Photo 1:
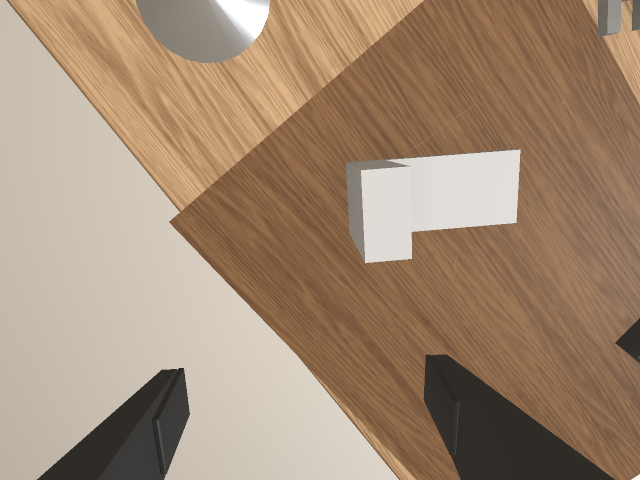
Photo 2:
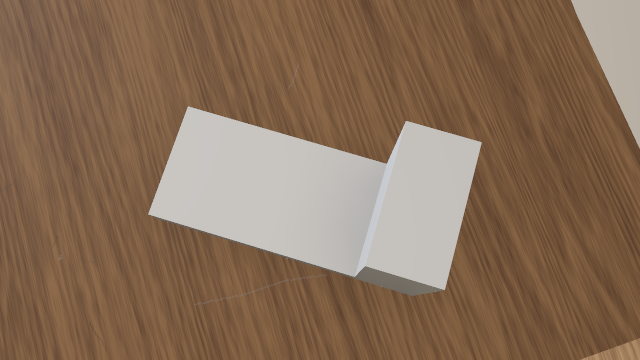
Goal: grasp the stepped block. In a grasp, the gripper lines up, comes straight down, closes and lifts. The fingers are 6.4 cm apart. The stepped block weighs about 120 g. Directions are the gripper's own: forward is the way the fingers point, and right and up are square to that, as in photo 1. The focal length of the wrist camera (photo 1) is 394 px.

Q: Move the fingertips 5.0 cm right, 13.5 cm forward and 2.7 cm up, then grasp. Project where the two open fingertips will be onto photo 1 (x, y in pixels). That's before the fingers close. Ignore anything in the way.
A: [331, 203] and [438, 199]

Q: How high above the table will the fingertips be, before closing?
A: 5.0 cm

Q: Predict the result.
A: It's held firmly, and lifts cleanly.
